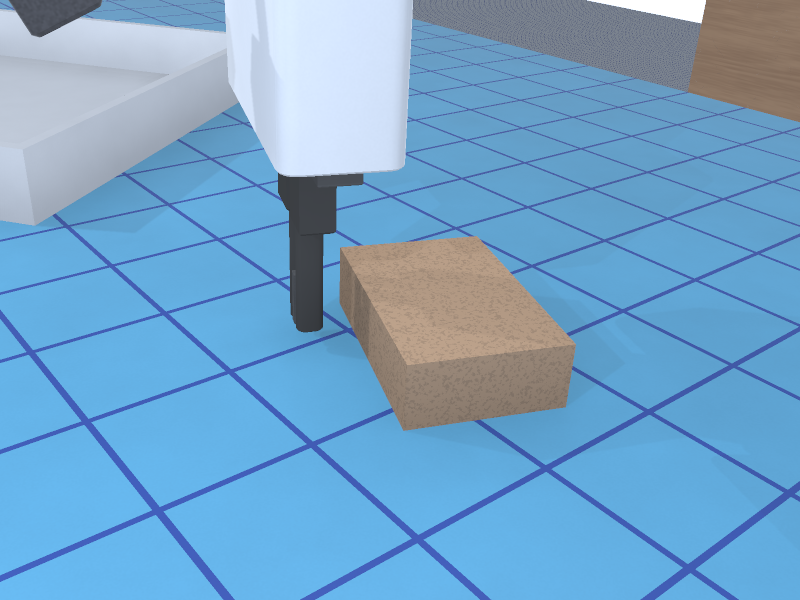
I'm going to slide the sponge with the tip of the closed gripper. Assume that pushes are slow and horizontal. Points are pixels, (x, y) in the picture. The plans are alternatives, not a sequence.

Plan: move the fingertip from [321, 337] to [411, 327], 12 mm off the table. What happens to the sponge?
It slides along with almost no turn.

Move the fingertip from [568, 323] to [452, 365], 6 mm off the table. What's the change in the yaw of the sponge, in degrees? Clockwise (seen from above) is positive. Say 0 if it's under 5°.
27

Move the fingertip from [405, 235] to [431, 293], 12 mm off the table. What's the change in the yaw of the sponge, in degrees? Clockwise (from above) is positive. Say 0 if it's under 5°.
0

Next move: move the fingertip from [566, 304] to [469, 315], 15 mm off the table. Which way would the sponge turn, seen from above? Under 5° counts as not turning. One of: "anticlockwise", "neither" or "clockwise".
neither

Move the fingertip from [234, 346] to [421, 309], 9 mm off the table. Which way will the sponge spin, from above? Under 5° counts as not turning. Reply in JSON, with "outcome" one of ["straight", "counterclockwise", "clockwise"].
{"outcome": "clockwise"}

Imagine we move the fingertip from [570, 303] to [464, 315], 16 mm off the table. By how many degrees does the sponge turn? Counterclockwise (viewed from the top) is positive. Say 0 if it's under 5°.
0

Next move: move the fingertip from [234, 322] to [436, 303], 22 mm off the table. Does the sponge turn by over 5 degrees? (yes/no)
no

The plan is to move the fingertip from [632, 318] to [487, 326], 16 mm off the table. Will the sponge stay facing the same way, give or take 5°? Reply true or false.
false

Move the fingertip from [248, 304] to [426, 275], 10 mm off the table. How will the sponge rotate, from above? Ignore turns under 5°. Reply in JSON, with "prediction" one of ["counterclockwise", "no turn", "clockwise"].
{"prediction": "clockwise"}

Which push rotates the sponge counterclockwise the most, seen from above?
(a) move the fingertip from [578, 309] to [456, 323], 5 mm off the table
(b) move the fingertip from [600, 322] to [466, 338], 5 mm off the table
(a)
